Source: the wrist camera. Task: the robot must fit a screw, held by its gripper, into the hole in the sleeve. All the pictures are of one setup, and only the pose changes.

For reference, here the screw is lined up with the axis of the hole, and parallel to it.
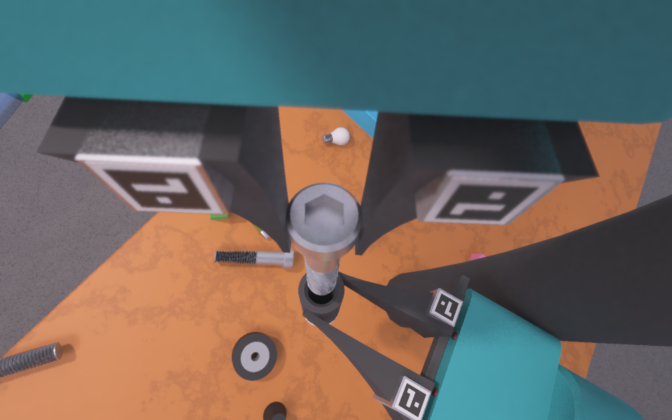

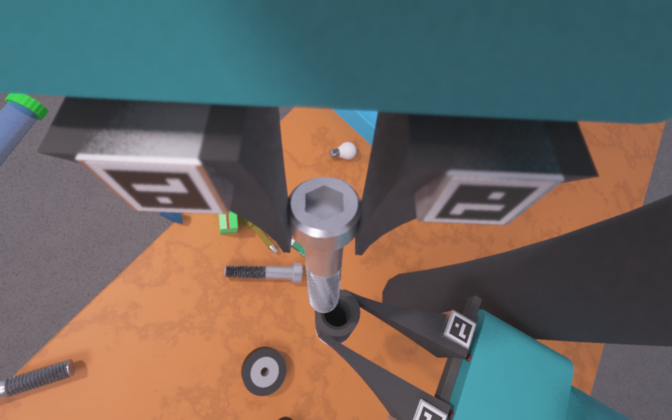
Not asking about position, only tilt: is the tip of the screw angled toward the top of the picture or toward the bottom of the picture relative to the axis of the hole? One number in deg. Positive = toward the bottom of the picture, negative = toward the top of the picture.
9
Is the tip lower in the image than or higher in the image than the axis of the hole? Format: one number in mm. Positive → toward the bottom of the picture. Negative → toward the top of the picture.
-1.4
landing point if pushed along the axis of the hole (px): (323, 309)
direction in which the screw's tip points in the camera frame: [-0.03, 0.59, 0.81]

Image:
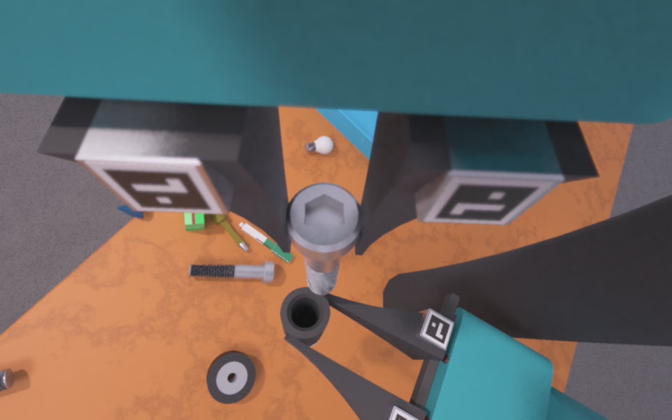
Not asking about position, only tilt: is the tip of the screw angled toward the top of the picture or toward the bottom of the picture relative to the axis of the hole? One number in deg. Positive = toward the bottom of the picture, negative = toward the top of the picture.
-1
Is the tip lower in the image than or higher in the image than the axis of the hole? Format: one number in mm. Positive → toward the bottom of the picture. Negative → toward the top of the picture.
-14.2
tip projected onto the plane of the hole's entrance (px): (320, 286)
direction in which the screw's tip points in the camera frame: [-0.05, 0.44, 0.89]

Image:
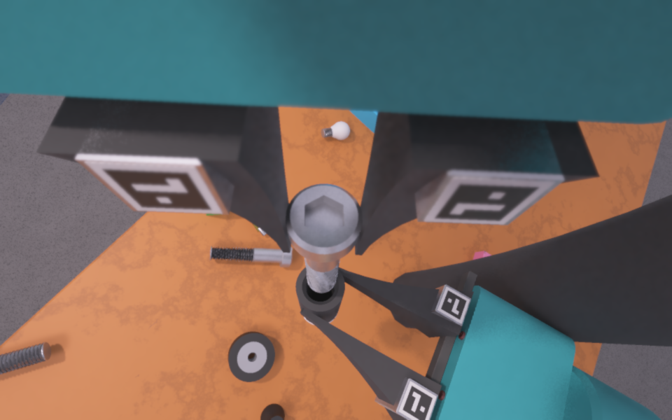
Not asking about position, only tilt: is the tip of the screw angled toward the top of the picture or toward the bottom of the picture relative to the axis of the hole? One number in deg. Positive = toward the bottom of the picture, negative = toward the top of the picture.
-1
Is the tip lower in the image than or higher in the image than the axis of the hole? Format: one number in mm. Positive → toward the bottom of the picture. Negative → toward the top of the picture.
-2.2
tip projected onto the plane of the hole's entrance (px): (321, 282)
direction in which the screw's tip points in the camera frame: [-0.05, 0.43, 0.90]
